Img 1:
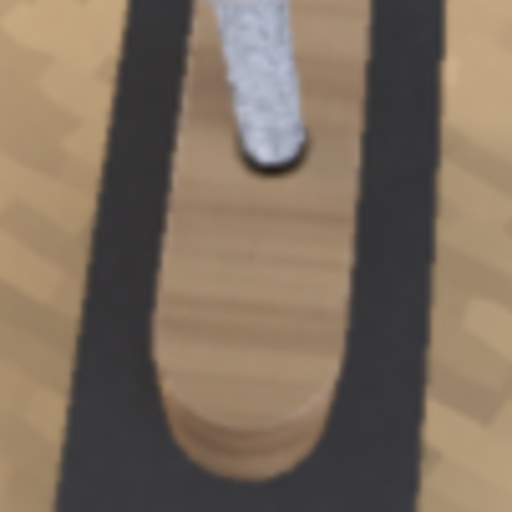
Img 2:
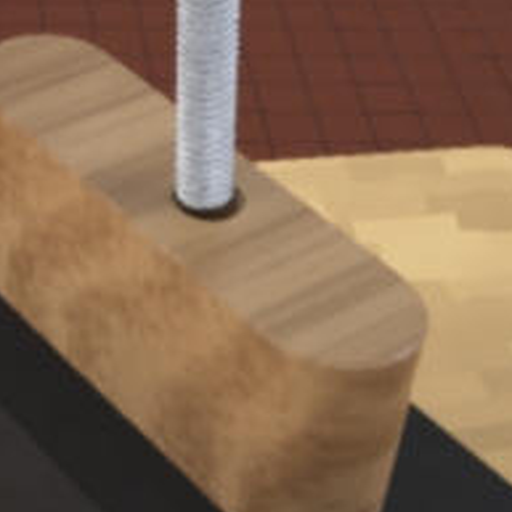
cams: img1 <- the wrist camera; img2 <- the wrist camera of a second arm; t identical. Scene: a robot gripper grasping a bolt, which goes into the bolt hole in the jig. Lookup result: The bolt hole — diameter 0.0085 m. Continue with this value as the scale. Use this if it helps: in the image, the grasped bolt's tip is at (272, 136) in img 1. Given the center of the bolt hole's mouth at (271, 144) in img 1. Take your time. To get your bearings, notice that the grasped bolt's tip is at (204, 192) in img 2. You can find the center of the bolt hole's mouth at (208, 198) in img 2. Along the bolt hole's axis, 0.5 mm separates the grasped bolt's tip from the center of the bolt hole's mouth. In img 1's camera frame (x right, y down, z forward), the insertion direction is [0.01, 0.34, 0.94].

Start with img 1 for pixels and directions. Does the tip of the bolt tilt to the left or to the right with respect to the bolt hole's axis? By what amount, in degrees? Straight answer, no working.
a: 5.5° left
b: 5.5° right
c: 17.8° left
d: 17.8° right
b
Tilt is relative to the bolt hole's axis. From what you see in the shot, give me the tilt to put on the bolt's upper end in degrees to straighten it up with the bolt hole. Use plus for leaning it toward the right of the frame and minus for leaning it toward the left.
5.5°
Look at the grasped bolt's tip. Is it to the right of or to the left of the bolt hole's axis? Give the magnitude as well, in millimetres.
0.0 mm
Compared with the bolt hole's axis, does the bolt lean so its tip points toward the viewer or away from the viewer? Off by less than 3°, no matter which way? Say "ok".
ok
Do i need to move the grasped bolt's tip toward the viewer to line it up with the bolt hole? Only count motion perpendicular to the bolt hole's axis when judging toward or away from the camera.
Yes
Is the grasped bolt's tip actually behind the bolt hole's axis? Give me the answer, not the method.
Yes
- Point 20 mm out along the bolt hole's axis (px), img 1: (275, 75)
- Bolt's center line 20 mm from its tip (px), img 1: (260, 60)
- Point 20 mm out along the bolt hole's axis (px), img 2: (225, 79)
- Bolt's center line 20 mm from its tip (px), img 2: (206, 75)
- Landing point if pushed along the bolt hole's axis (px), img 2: (203, 195)
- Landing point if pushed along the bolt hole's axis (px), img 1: (272, 138)
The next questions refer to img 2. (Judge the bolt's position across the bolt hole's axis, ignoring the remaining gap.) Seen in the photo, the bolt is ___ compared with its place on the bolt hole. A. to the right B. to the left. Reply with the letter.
B
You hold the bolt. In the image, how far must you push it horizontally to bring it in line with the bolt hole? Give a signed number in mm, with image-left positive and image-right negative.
-0.7 mm
